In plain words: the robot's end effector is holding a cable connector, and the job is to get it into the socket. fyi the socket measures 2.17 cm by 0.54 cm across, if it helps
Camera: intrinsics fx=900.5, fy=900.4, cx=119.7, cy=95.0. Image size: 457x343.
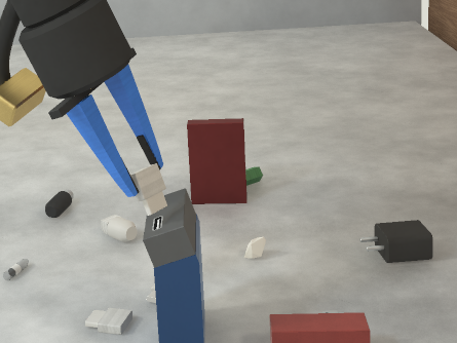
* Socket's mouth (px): [157, 223]
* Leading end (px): [157, 210]
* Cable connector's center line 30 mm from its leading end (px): [143, 171]
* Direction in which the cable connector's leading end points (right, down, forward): [0.34, 0.94, 0.00]
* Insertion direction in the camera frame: [0.37, 0.90, 0.21]
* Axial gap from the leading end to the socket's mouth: 9.2 mm
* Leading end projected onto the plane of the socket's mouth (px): [162, 221]
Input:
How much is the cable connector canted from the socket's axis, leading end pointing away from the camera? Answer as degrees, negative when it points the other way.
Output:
-12
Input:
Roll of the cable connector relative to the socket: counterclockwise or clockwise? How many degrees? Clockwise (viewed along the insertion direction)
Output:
Clockwise, 30 deg
